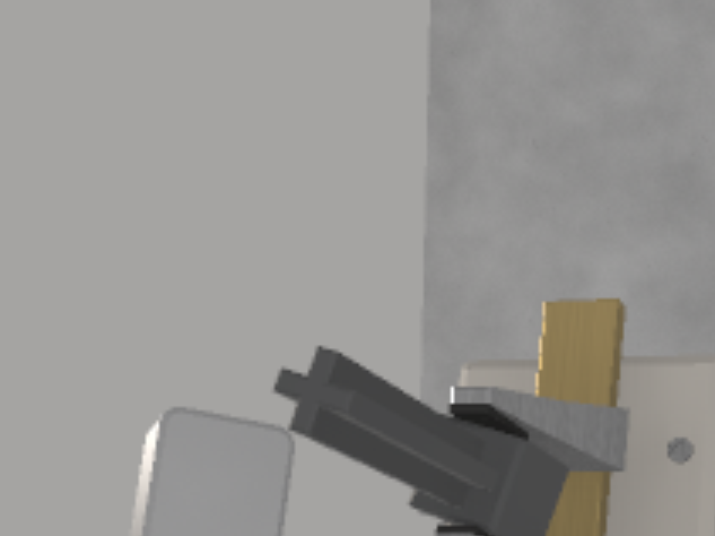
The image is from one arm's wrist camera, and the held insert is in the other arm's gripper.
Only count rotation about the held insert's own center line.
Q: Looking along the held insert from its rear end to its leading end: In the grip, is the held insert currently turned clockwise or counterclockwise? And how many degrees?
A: 16° counterclockwise
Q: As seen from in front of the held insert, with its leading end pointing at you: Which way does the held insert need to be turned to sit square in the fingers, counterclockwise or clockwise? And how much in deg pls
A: 16° counterclockwise
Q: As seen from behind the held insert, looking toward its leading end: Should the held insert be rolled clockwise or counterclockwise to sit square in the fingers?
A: clockwise
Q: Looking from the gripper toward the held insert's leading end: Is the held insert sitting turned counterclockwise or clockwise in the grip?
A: counterclockwise
